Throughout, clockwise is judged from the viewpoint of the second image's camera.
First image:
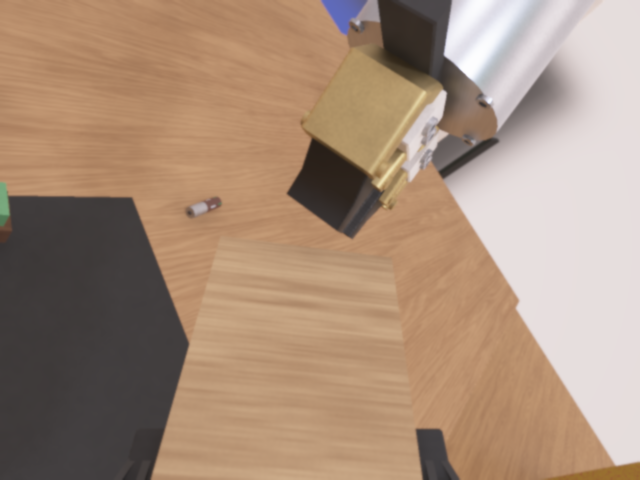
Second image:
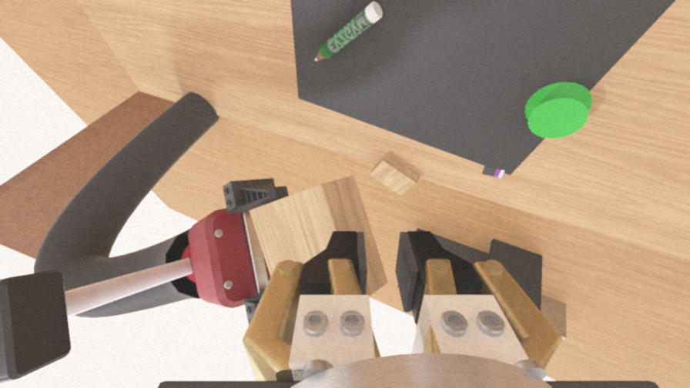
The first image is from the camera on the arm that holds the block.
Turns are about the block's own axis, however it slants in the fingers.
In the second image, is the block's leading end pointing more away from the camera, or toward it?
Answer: toward

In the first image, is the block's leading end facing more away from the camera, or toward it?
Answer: away

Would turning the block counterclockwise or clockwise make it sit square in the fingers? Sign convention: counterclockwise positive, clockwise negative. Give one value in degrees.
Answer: -8
